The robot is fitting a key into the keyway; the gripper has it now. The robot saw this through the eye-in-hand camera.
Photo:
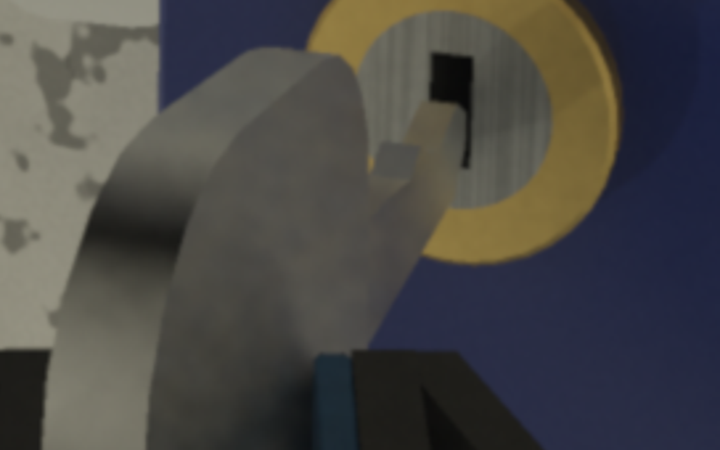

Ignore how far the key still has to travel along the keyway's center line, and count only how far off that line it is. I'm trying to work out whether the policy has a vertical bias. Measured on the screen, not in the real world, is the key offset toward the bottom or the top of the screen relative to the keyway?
Bottom

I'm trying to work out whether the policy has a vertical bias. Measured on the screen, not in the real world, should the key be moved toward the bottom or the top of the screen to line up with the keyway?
Top

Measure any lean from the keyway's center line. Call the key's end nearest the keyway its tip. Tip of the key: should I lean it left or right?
Right.

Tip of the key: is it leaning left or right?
Left.
